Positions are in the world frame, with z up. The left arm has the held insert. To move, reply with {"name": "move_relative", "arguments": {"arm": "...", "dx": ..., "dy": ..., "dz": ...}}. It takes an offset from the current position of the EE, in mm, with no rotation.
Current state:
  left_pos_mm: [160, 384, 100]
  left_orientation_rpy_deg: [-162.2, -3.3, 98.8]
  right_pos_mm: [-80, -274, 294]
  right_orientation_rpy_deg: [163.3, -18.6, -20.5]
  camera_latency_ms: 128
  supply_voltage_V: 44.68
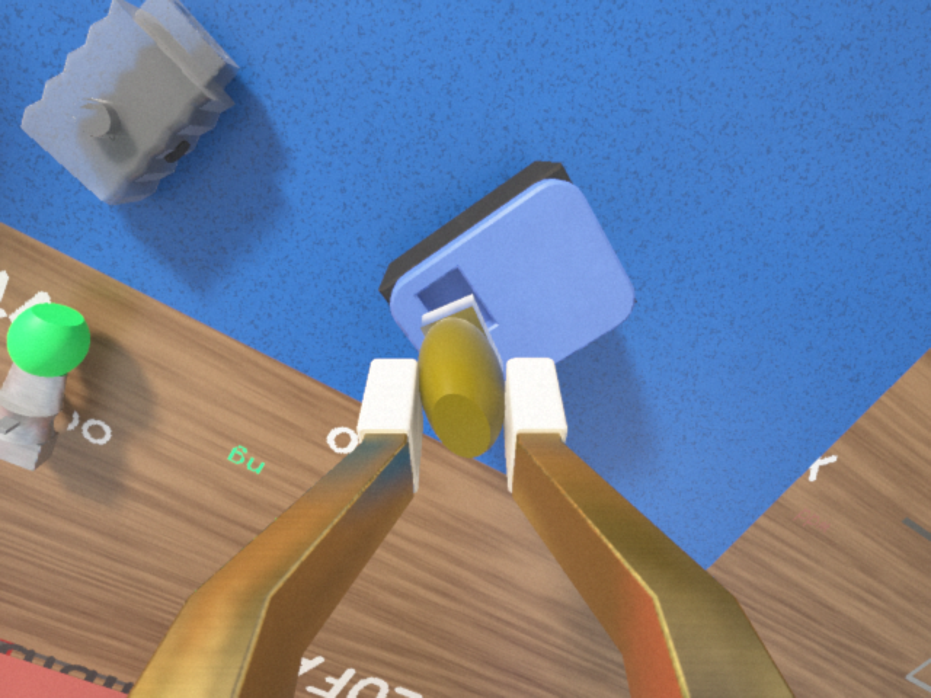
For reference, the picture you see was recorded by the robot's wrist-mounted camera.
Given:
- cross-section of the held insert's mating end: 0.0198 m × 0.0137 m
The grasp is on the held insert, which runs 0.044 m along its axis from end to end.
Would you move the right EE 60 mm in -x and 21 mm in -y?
{"name": "move_relative", "arguments": {"arm": "right", "dx": -60, "dy": -21, "dz": 0}}
